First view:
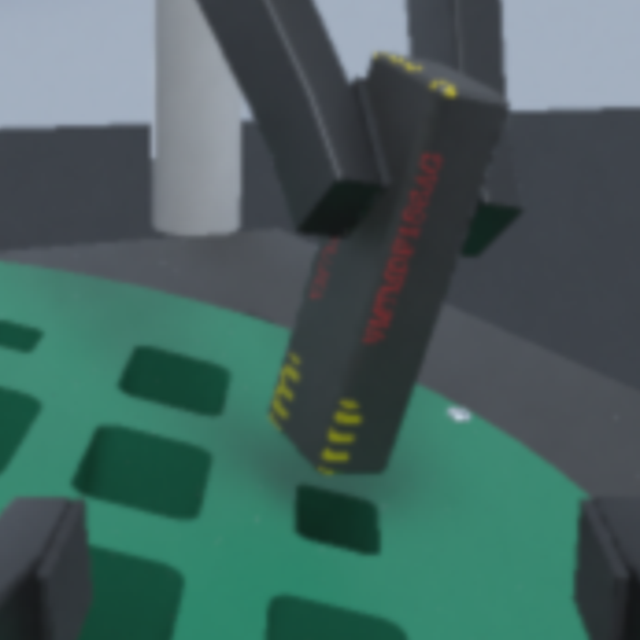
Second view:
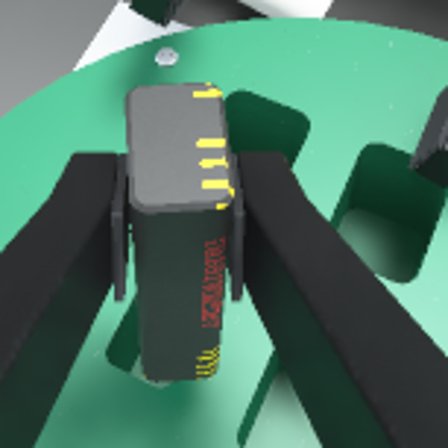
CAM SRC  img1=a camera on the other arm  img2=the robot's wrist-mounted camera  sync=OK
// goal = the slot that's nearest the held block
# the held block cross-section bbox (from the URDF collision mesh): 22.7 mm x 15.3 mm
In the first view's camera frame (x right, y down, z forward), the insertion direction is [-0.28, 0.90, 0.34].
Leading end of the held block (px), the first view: x=324, y=444
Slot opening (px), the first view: x=337, y=518
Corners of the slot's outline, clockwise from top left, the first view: x=296, y=481, x=377, y=502, x=382, y=559, x=292, y=536
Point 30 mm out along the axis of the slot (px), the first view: x=385, y=369
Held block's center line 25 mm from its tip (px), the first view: x=364, y=319
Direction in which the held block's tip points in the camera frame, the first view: [-0.27, 0.88, 0.39]
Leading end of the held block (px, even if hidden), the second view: x=176, y=327
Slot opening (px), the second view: x=158, y=327
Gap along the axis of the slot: 1.24 cm
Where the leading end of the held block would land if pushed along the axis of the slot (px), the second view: x=178, y=348
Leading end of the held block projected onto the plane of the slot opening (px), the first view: x=306, y=504
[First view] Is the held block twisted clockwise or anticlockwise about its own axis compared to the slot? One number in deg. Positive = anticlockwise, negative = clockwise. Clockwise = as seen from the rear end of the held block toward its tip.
30.2
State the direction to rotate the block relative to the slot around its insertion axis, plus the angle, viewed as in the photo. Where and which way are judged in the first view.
clockwise, 30.2°
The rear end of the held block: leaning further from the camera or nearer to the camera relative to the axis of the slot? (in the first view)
Nearer
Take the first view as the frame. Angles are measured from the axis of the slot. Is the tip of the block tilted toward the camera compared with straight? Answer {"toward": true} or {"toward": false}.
{"toward": false}
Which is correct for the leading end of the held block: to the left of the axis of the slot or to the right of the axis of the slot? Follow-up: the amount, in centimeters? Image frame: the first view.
0.62 cm left
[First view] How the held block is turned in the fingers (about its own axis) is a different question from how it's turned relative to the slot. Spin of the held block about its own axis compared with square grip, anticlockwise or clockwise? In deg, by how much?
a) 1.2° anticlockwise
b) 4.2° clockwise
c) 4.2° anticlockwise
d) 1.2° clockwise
c
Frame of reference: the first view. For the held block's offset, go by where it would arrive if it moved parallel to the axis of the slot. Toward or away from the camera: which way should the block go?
Toward the camera
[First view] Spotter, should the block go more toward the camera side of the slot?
Yes
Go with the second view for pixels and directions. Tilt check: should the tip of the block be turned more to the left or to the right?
right
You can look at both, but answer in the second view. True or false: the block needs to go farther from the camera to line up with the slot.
True
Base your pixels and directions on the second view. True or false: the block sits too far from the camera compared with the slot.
False
